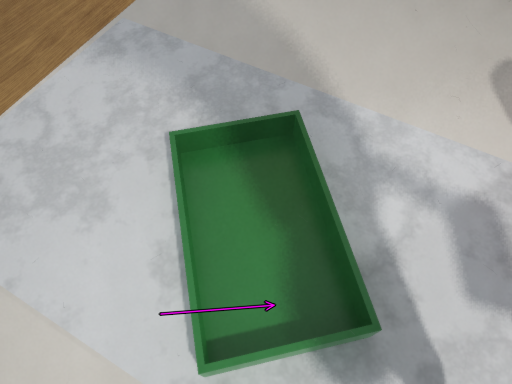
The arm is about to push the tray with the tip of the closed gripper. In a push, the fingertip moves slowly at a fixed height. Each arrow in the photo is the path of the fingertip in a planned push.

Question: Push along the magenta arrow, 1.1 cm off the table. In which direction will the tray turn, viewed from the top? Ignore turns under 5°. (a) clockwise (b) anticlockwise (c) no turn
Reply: b
